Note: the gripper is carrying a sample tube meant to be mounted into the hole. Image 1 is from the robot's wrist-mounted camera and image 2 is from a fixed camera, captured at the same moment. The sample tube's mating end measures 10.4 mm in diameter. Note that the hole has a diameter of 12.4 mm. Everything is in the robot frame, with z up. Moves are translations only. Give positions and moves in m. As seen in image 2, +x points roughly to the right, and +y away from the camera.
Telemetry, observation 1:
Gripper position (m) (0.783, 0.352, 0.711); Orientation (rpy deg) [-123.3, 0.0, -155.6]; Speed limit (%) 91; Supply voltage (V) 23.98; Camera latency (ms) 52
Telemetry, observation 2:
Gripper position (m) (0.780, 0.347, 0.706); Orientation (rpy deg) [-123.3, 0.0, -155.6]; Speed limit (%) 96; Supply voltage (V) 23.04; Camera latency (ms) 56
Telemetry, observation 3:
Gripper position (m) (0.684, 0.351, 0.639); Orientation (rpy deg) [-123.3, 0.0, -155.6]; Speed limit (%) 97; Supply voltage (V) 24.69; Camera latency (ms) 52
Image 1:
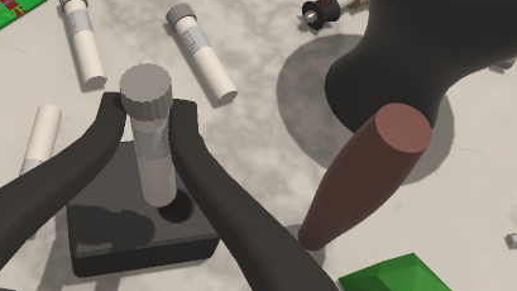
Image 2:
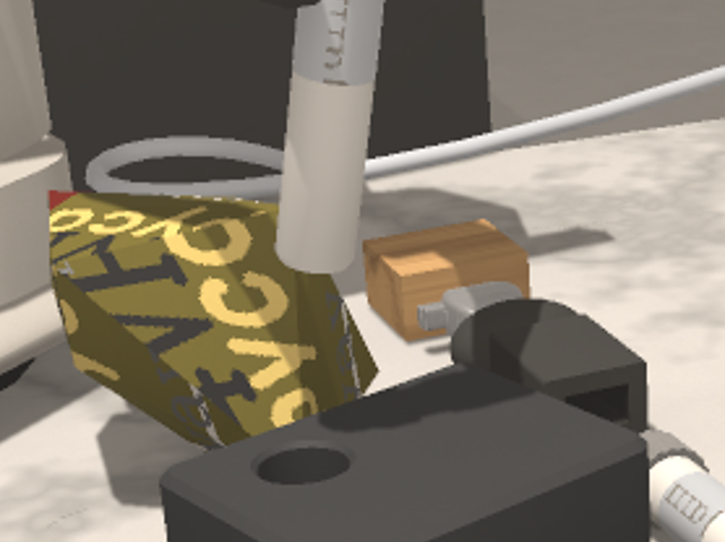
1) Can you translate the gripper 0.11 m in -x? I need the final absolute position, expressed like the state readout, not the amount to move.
(0.574, 0.351, 0.639)
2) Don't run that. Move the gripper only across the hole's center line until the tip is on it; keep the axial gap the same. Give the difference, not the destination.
(-0.003, -0.009, 0.000)
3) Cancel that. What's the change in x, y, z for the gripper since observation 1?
(-0.099, -0.001, -0.072)
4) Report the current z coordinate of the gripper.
0.639
